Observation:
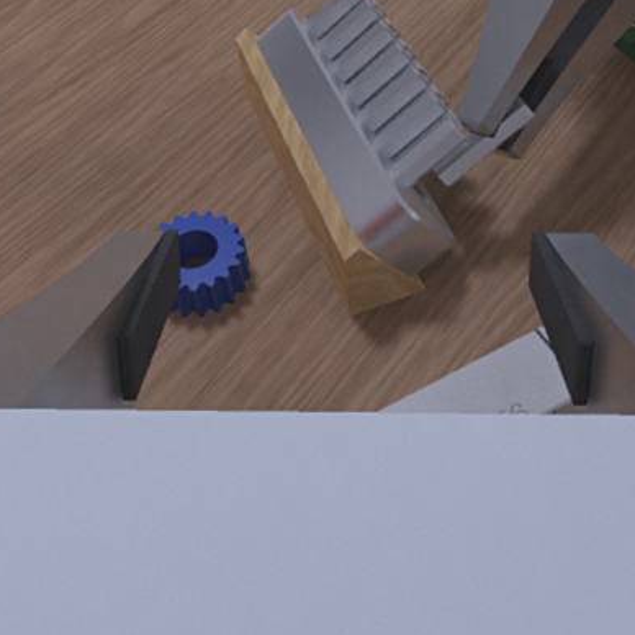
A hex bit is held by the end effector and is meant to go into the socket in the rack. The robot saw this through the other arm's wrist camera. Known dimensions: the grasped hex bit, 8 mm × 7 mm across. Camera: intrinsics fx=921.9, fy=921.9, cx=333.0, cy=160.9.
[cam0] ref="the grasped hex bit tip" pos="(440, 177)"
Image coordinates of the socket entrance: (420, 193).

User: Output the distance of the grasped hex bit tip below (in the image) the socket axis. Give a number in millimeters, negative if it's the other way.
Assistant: +0.1

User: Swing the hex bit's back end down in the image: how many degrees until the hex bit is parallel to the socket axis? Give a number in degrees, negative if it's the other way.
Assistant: 0

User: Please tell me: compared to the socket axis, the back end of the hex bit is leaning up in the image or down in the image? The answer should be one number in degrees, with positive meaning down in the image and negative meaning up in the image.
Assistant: 0

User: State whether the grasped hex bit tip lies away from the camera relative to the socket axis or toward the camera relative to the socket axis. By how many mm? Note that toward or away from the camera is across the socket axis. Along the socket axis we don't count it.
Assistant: Hard to tell from this view: probably between 7.0 mm toward and 4.0 mm away. A closer look or another angle would help.

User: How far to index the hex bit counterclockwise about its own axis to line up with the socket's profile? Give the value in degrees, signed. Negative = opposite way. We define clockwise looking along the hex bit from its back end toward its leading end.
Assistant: 0

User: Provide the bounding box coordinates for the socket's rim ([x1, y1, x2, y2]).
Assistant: [411, 183, 430, 203]

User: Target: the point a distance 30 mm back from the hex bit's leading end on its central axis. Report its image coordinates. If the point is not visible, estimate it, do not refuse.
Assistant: (526, 106)

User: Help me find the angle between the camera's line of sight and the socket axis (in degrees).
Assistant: 79°

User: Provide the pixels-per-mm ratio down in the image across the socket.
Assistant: 3.6

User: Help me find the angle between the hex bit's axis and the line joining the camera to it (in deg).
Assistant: 81°

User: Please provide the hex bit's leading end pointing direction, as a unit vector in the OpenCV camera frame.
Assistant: [-0.73, 0.64, 0.24]

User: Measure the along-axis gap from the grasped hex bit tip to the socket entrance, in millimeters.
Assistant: 7.1 mm
